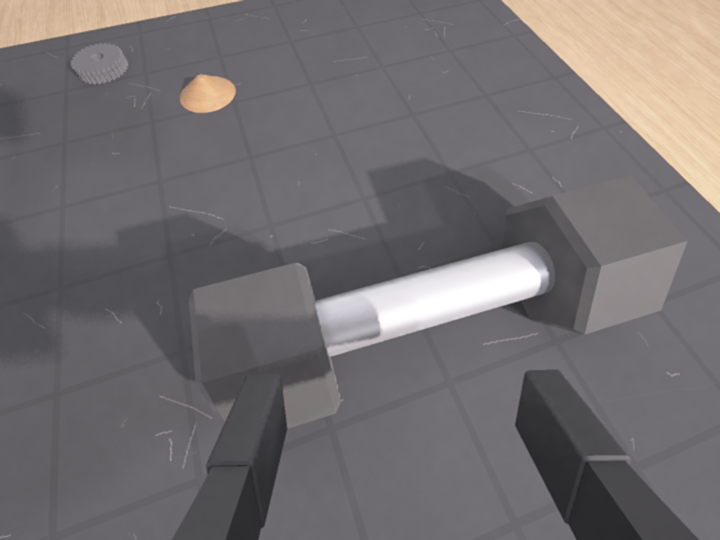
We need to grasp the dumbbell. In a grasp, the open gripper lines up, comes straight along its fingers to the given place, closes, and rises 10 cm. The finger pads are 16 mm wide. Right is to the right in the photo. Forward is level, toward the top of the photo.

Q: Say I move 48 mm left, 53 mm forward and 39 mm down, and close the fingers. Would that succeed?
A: No.

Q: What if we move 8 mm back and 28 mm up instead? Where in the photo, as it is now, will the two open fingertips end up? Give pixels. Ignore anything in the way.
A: (251, 427) and (583, 422)

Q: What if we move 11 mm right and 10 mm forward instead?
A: (329, 366) and (553, 362)

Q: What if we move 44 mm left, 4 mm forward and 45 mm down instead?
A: (192, 409) and (355, 406)

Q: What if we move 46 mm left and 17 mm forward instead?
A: (132, 342) and (347, 338)

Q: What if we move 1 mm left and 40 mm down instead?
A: (303, 418) and (474, 416)
